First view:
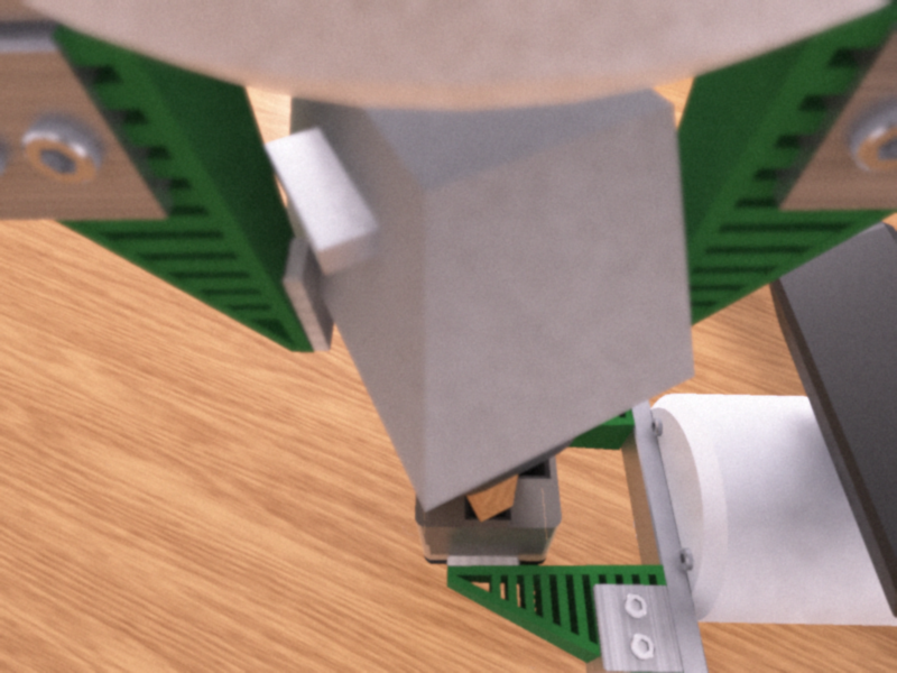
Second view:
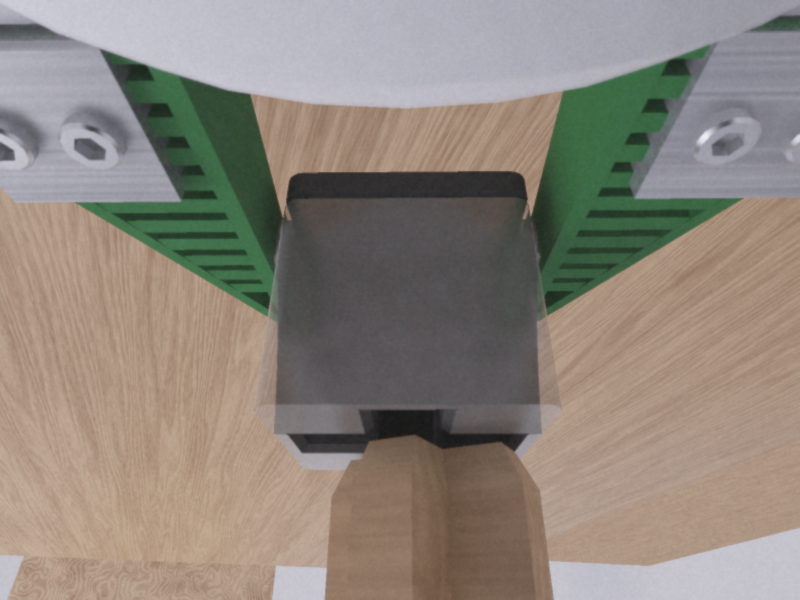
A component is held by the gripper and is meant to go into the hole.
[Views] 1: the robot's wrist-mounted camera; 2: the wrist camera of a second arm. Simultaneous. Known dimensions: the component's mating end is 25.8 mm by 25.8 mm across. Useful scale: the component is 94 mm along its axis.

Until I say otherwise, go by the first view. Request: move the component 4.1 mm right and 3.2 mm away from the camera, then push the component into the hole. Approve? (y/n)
No. Roll the component 27 degrees clockwise, as seen from its tail end. Then make that move, and push it straight in.
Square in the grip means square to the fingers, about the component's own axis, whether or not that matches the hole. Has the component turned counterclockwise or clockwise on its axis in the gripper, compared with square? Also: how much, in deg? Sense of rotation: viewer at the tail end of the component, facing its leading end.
counterclockwise, 27 degrees
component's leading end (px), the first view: [467, 469]
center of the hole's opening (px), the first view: [486, 457]
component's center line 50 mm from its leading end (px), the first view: [466, 340]
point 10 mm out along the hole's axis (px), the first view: [487, 438]
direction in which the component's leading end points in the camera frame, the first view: [0.03, 0.59, 0.81]
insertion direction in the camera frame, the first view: [0.03, 0.59, 0.81]
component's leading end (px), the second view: [430, 456]
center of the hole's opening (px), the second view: [407, 444]
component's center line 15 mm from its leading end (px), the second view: [434, 588]
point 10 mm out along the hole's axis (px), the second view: [407, 532]
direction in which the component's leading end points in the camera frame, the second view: [0.00, -0.86, 0.50]
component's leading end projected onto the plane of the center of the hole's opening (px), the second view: [430, 452]
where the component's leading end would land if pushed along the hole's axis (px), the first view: [467, 470]
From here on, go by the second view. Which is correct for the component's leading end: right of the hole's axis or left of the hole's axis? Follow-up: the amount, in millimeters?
right, 3.0 mm
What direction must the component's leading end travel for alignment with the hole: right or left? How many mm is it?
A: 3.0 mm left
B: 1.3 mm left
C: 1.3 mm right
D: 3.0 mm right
A
